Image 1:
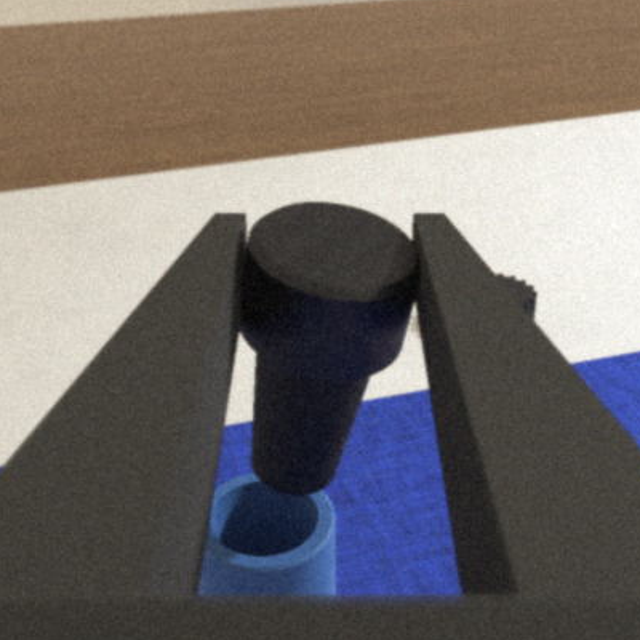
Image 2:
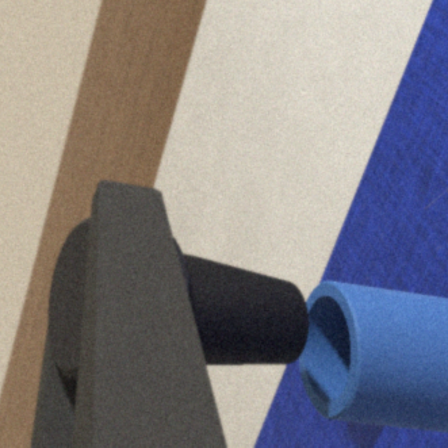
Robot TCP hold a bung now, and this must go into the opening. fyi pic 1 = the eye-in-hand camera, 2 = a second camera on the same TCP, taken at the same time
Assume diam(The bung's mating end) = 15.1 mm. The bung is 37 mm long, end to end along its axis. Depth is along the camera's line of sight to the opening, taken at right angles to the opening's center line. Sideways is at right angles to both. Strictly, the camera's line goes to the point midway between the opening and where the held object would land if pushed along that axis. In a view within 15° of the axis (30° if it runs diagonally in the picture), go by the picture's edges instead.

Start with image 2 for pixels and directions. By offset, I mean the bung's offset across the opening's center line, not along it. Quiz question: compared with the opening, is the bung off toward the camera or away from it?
Toward it

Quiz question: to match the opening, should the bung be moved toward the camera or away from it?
Away from it

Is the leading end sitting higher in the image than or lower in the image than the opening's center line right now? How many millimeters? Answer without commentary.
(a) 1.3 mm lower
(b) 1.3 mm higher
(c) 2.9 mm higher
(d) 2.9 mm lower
c

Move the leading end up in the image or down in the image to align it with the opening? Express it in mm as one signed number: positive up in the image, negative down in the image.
-2.9

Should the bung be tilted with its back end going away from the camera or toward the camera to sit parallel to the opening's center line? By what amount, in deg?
away, 11 degrees

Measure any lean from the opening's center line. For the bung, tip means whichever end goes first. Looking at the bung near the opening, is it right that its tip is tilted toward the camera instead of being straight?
No

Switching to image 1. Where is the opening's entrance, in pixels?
(264, 516)

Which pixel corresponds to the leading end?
(293, 462)

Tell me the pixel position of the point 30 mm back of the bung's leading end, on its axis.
(328, 286)

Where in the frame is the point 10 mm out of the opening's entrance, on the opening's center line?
(262, 460)

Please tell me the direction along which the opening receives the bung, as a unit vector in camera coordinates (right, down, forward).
[0.00, 0.91, 0.42]

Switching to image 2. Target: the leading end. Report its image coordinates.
(284, 321)

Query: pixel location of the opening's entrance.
(325, 347)

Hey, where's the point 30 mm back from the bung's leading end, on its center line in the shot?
(115, 299)

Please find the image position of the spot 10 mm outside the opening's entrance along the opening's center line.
(269, 339)

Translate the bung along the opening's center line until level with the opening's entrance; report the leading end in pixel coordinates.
(335, 328)

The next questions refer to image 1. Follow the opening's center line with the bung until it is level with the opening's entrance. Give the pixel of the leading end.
(294, 512)

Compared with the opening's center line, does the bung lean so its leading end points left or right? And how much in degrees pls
left, 9 degrees

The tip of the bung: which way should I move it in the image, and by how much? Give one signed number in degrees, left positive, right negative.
-9°

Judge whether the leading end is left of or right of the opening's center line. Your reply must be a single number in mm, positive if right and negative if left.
4.3

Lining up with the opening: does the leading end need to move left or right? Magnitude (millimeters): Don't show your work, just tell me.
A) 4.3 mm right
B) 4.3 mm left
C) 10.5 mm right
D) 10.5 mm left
B
